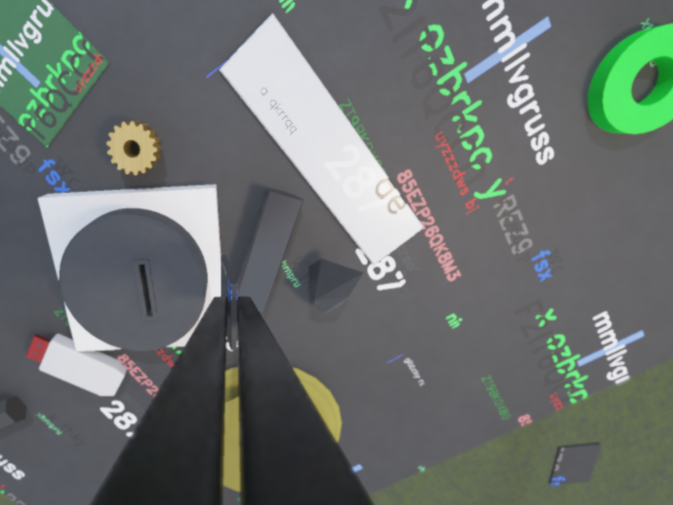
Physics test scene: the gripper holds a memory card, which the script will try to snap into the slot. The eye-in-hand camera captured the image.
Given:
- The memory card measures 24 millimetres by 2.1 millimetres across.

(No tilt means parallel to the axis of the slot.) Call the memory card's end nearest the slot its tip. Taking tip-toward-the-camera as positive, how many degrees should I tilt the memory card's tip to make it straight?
2.8 degrees
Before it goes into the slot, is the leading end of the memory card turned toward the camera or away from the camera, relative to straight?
away
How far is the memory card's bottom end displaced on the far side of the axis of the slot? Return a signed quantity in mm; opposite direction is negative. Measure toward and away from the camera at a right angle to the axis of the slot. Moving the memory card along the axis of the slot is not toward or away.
-18.1
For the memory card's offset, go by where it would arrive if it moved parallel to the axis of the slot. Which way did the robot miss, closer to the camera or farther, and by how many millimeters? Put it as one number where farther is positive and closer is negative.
-18.1 mm
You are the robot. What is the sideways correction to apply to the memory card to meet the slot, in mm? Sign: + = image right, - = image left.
-29.9 mm
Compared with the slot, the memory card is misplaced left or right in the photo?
Right
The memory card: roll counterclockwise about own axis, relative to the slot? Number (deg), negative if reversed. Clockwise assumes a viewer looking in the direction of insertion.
-3.6
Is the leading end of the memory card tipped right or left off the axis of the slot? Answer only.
left
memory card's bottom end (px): (223, 283)
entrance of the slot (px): (145, 291)
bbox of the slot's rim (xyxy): [138, 264, 152, 316]
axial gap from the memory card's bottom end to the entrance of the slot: 11.4 mm
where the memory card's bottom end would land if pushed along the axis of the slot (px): (223, 274)
